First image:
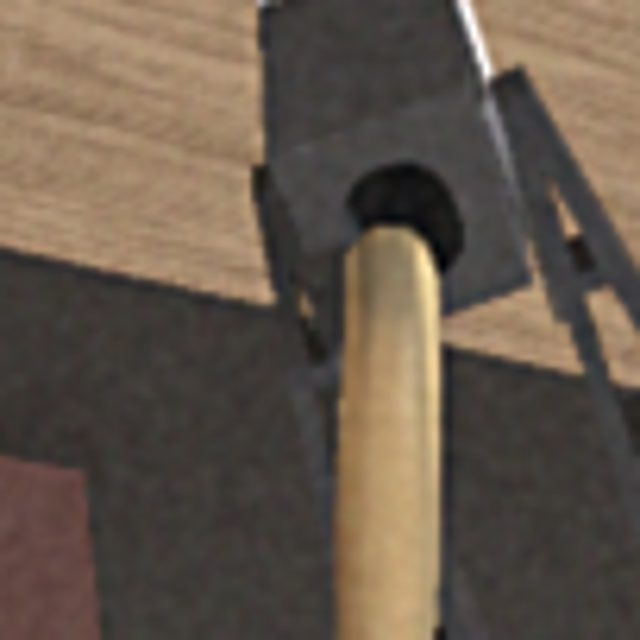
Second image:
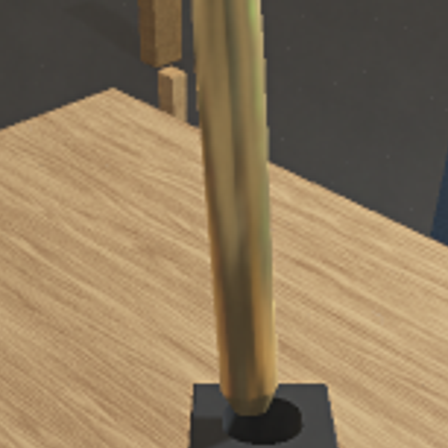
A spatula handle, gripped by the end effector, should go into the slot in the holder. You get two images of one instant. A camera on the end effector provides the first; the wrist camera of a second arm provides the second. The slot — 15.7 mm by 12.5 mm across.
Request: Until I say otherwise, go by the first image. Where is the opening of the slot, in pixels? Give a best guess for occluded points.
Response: x=403, y=227

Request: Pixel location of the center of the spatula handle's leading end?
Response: x=393, y=257

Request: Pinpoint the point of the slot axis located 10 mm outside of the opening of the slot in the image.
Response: x=410, y=279

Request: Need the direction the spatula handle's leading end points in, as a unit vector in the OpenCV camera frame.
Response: [0.04, -0.72, 0.70]

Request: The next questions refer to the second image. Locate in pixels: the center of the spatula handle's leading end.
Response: x=250, y=405

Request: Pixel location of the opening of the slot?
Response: x=262, y=419

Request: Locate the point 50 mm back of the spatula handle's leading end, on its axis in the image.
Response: x=228, y=42

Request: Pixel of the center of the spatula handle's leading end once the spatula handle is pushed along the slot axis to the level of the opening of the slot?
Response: x=250, y=423

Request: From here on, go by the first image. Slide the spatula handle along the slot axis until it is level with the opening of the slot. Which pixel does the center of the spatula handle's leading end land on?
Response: x=391, y=242

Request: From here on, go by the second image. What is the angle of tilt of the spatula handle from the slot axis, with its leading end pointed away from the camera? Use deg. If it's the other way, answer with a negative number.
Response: -3

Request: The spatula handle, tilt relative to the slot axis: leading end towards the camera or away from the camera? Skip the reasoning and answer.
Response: Towards

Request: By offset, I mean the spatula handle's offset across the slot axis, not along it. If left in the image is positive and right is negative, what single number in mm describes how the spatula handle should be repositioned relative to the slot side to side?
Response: -1.8 mm

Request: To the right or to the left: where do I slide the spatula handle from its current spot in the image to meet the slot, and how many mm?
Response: To the right, 1.8 mm

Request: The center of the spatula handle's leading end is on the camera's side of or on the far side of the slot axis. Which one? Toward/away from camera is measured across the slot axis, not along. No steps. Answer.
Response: Camera's side

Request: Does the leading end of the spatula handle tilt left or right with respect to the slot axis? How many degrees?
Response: Right, 4 degrees

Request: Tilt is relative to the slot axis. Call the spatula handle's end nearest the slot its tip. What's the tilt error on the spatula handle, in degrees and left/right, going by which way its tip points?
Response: 4° right
